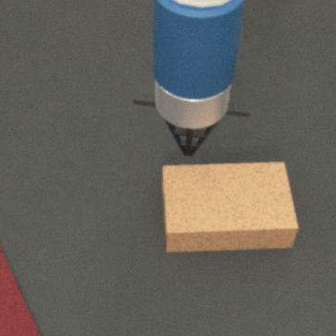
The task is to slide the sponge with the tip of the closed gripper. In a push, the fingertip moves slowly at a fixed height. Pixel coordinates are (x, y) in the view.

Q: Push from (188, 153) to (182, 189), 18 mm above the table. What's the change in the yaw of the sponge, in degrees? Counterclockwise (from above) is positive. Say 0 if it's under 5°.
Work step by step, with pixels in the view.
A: In the view, it goes mostly down.
The center of mass is at (226, 206).
The push's line passes left of the center of mass.
Pushing down, left of the center of mass, turns it counterclockwise.
Answer: 16
